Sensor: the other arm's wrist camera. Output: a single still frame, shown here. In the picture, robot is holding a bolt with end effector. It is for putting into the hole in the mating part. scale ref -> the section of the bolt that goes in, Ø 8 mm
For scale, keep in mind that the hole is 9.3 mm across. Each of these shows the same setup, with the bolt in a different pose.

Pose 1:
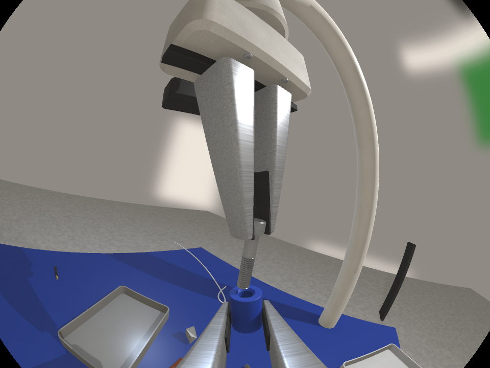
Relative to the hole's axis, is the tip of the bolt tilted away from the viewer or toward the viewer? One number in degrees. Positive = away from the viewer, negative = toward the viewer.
1

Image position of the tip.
(242, 286)

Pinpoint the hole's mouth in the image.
(245, 292)

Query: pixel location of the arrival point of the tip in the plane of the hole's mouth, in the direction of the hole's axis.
(243, 291)

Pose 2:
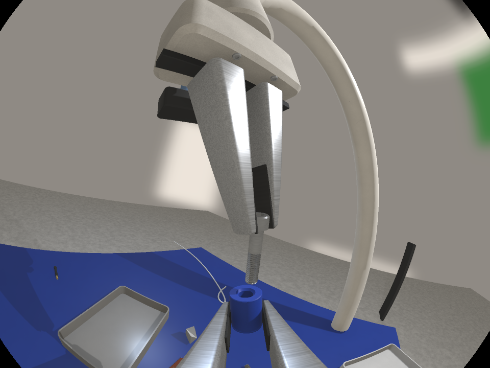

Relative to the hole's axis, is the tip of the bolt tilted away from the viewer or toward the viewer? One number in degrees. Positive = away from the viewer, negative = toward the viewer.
6

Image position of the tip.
(251, 281)

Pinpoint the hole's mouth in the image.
(245, 292)

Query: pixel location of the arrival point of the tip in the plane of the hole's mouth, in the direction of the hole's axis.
(251, 290)

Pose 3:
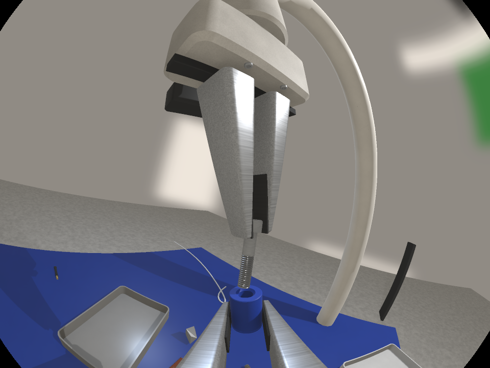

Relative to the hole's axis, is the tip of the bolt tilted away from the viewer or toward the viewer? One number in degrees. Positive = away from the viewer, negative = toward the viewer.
-9

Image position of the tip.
(243, 286)

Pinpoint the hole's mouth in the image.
(245, 292)

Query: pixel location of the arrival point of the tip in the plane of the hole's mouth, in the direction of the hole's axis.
(243, 290)

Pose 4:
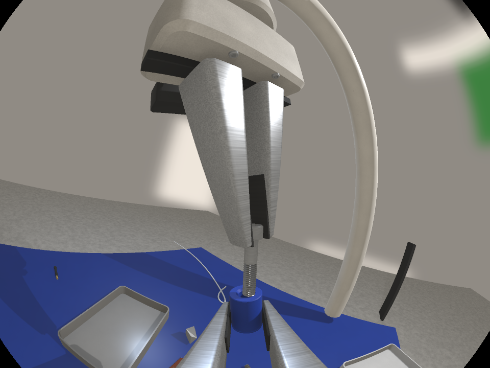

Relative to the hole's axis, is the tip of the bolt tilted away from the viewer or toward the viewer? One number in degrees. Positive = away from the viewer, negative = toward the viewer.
-3

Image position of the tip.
(248, 293)

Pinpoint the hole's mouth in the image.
(245, 292)

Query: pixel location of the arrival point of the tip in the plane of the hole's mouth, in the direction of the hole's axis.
(248, 294)

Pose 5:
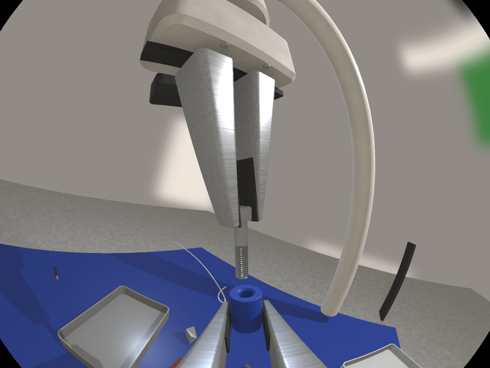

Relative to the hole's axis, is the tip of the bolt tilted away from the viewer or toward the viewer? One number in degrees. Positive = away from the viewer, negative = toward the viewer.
0

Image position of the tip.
(241, 276)

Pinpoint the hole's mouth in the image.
(245, 292)

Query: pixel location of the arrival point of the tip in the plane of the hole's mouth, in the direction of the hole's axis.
(242, 290)

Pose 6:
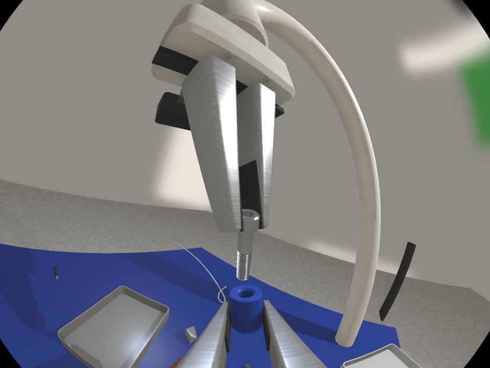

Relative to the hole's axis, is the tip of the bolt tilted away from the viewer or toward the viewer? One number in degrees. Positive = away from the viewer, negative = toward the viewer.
18

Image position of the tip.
(242, 276)

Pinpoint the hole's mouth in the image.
(245, 292)

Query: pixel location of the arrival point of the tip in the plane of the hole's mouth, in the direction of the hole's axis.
(243, 291)

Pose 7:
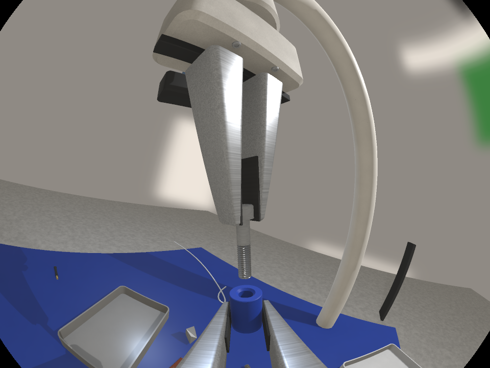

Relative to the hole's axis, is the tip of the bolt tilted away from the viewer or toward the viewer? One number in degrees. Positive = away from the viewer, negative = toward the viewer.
0

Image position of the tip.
(244, 276)

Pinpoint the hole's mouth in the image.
(245, 292)

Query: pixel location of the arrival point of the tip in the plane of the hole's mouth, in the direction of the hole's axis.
(245, 292)

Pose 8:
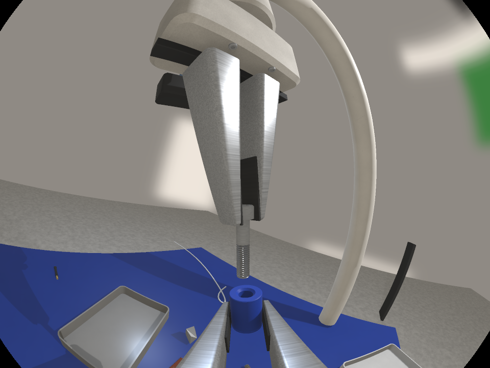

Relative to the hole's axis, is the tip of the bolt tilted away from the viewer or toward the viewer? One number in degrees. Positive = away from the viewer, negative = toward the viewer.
0

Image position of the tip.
(243, 276)

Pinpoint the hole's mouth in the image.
(245, 292)

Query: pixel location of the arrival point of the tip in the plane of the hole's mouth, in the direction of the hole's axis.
(243, 291)
